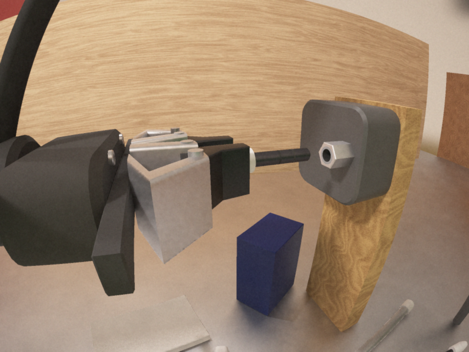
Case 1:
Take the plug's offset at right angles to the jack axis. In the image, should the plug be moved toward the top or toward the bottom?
Bottom
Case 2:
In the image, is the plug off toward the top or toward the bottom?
Top
